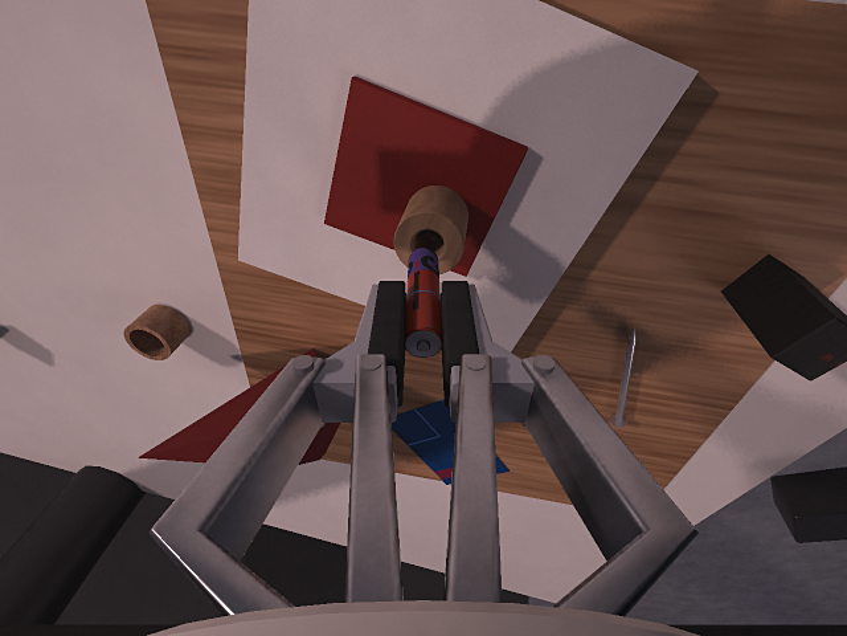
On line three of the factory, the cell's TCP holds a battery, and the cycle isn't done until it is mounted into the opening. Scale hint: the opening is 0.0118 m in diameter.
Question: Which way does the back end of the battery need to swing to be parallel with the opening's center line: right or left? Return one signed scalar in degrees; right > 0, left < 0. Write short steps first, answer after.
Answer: Tip at [423, 260]
30 mm back along its center line: [423, 312]
If it were straight, that would be at [408, 311]
The difference has a component of 14.6 px right
At about 3.42 px/mm, that's 14.6 / 3.42 = 4.3 mm
Its back end leans asin(4.3 / 30) = 8° that way, so its tip points left
Final answer: -8
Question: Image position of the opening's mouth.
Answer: [428, 245]
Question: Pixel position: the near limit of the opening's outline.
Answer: [432, 231]
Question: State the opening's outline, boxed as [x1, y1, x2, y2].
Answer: [412, 231, 444, 259]
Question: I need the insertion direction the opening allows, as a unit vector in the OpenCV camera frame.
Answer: [0.15, -0.61, 0.78]
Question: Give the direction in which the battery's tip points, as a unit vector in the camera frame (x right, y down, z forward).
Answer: [0.00, -0.61, 0.79]
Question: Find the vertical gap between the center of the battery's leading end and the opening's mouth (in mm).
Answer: 11.2 mm
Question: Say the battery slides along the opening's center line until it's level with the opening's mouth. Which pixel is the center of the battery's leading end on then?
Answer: [427, 245]
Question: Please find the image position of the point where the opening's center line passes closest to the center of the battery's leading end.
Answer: [423, 260]
